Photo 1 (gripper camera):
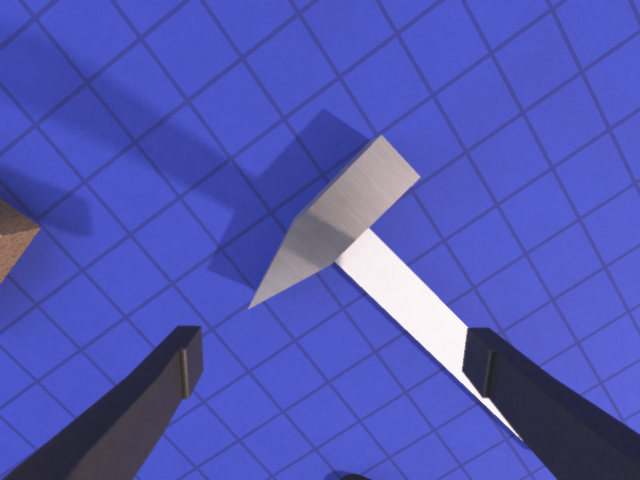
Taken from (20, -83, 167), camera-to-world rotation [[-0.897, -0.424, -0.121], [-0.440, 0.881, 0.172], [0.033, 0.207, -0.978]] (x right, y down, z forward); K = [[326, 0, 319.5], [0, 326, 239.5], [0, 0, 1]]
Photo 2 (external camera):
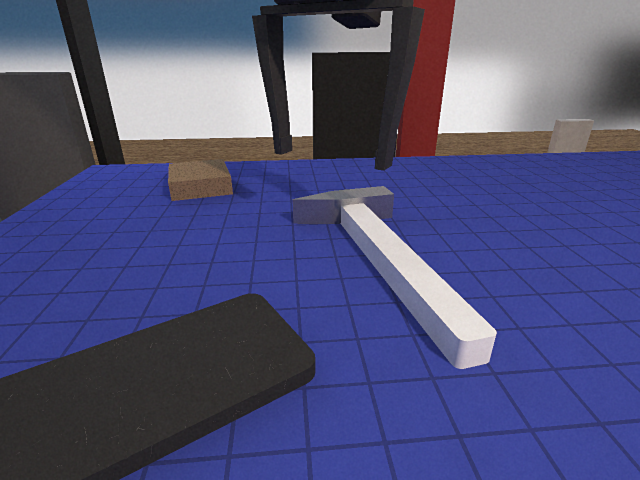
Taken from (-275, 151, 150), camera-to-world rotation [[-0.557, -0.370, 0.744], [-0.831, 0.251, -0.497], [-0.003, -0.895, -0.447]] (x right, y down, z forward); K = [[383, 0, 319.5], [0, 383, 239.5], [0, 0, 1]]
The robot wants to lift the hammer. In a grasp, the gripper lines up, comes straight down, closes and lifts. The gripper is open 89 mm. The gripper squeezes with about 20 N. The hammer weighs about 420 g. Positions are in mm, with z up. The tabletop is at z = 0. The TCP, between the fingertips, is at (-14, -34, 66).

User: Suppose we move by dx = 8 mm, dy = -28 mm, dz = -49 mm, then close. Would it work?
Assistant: Yes.

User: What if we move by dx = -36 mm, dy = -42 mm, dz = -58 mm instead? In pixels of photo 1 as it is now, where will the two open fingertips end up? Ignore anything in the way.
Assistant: (339, 244) and (512, 246)

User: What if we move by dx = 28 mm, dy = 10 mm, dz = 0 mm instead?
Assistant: (112, 340) and (379, 341)
